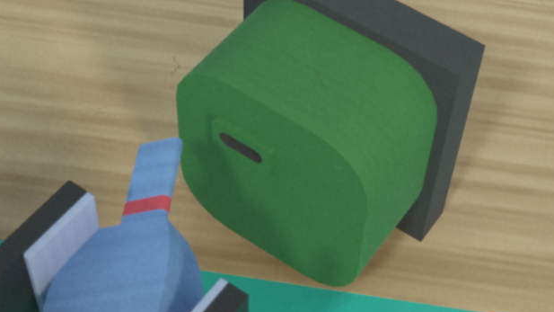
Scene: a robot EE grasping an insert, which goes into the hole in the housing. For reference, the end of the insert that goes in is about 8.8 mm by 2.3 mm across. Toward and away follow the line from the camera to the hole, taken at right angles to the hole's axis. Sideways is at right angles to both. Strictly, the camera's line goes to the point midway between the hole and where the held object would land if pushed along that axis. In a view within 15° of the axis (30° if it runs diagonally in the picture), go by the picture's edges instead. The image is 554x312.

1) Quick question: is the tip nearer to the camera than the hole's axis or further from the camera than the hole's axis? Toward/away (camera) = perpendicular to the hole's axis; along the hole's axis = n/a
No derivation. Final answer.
Nearer
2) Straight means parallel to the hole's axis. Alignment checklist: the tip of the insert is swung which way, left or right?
left
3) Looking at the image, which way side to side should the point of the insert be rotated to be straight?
Right
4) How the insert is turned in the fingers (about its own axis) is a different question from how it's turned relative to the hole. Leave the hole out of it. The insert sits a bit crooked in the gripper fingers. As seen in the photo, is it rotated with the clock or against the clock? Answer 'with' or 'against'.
against
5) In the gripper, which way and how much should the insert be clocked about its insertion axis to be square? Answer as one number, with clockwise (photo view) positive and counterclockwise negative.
26°
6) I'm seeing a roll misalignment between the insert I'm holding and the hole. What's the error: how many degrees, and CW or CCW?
26° CCW
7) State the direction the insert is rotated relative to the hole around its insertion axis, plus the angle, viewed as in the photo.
counterclockwise, 26°
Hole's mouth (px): (240, 147)
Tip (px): (161, 144)
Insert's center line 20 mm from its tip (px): (140, 238)
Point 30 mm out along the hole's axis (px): (135, 259)
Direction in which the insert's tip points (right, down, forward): [0.07, -0.75, 0.65]
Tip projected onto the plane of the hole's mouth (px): (204, 102)
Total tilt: 30°
